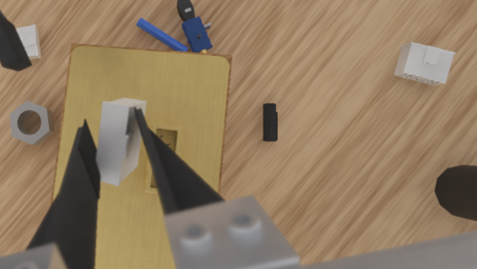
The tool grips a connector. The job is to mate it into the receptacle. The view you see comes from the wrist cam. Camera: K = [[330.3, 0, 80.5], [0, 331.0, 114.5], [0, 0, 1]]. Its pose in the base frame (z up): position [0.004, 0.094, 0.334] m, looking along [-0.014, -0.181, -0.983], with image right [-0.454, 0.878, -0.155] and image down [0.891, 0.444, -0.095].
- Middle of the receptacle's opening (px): (164, 159)
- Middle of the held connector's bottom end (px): (131, 132)
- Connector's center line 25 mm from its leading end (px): (113, 142)
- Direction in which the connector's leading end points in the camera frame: [0.44, -0.13, 0.89]
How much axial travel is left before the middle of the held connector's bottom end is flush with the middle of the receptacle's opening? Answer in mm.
Hard to tell when looking along the axis: probably 17 to 37 mm. A look from the side would help.
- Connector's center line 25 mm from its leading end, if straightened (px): (130, 129)
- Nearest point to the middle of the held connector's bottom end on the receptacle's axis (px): (169, 161)
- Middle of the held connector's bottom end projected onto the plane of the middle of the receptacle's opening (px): (131, 134)
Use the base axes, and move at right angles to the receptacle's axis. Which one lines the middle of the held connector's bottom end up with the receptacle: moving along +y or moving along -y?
+y
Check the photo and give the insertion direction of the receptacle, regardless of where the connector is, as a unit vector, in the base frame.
[0.00, 0.00, -1.00]
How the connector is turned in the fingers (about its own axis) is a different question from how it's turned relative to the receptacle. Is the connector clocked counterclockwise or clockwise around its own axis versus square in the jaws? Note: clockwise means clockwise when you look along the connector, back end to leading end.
Clockwise
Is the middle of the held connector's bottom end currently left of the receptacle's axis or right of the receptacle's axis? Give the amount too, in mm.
Left, 18 mm
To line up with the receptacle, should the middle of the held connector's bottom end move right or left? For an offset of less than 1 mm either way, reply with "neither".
Right
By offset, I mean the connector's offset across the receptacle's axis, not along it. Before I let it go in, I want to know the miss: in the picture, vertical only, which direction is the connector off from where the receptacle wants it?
Up
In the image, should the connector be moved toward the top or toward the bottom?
Bottom
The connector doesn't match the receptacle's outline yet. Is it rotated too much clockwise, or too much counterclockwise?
It's rotated too much clockwise.
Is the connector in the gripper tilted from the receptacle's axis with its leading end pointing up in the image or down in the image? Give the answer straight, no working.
Up
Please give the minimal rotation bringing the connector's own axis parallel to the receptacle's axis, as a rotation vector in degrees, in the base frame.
[-10, -20, 0]
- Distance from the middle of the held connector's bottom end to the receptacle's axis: 22 mm
